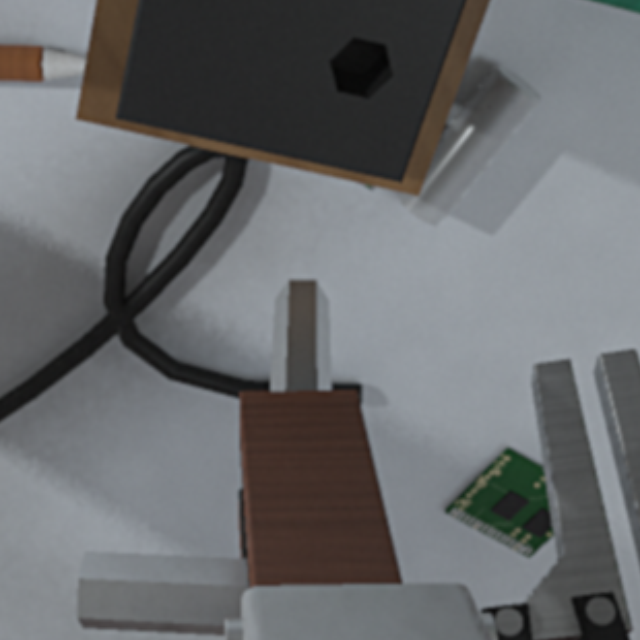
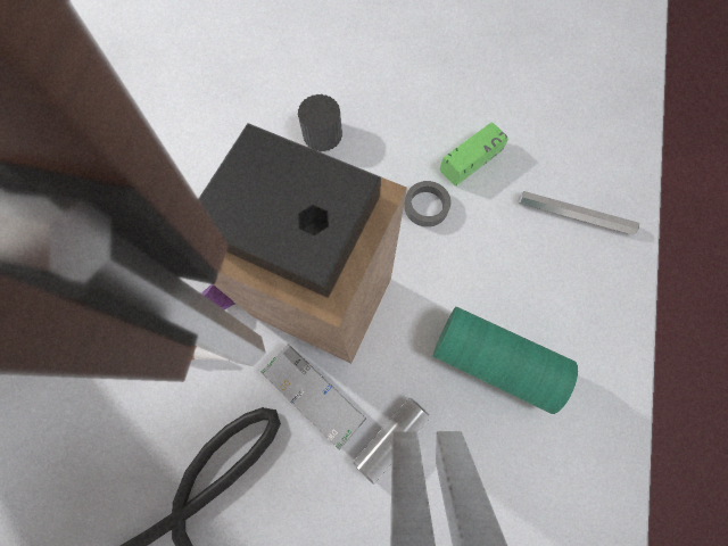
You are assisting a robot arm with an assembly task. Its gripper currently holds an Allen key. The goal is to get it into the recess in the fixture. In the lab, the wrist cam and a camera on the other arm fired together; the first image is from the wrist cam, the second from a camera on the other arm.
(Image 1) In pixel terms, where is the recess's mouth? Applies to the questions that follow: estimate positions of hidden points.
[361, 68]

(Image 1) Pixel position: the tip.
[302, 298]

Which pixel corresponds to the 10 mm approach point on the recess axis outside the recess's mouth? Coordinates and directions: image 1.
[366, 90]

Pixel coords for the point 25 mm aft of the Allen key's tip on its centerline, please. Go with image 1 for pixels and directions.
[301, 373]

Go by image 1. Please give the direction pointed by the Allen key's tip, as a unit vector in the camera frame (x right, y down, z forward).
[0.09, -0.52, 0.85]

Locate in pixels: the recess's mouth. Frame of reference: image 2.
[313, 220]

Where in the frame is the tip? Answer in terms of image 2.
[250, 350]

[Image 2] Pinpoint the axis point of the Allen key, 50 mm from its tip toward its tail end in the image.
[162, 301]

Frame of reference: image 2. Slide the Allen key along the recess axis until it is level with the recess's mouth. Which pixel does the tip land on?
[250, 350]

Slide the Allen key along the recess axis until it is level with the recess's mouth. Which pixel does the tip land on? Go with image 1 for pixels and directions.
[301, 297]

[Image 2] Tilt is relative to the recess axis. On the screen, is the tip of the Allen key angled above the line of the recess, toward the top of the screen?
No

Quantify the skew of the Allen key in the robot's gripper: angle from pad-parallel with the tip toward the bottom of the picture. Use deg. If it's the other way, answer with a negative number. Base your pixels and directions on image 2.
+1

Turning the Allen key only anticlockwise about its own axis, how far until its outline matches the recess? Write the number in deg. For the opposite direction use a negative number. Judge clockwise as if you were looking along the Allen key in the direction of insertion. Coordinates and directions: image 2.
-14

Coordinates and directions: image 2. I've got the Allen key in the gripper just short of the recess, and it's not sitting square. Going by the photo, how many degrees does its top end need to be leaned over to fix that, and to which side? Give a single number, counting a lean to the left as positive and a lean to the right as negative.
-3°

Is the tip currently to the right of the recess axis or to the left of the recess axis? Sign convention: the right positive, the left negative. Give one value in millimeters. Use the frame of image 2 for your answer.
-16.5

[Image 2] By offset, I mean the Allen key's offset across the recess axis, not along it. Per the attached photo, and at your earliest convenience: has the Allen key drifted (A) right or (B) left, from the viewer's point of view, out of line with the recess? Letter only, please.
B

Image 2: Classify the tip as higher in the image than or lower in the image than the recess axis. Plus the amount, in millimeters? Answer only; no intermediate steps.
lower, 40.5 mm

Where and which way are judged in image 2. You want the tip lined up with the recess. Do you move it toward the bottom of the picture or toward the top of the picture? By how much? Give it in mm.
up, 40.5 mm
